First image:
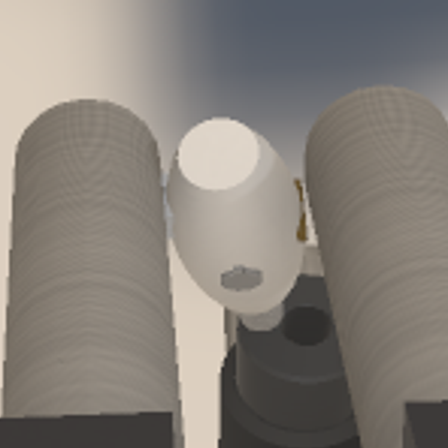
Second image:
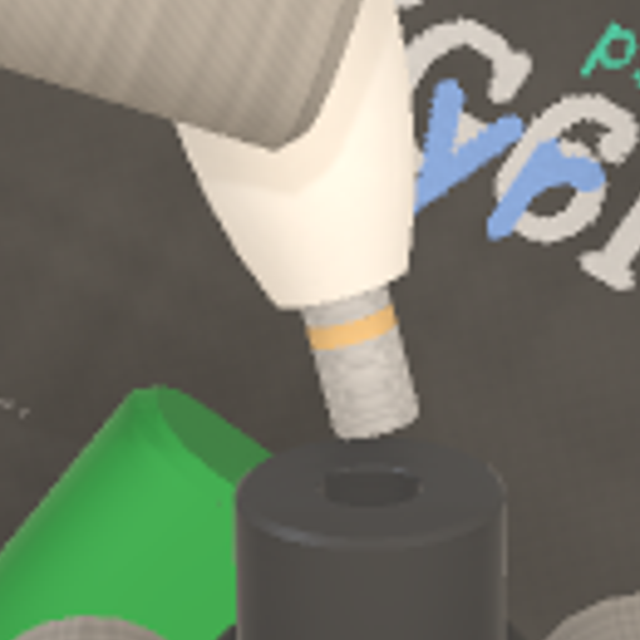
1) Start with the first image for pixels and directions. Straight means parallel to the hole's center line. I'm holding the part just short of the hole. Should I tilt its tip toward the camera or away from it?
Toward the camera.

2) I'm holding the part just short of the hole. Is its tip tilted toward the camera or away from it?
Away from the camera.

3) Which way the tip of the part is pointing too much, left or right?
It points too much to the right.

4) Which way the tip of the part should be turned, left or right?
It should be turned to the left.

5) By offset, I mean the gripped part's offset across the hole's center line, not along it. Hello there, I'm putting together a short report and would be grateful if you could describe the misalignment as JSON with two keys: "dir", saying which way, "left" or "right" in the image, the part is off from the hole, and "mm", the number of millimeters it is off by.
{"dir": "left", "mm": 4}

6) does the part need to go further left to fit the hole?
no
